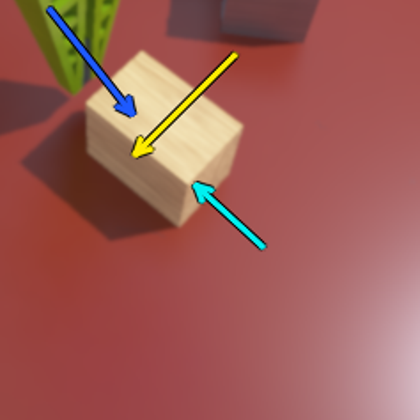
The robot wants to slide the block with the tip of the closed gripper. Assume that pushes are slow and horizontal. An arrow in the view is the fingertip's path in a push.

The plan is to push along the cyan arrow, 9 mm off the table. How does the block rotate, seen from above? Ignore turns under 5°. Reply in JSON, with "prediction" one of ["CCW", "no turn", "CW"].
{"prediction": "no turn"}
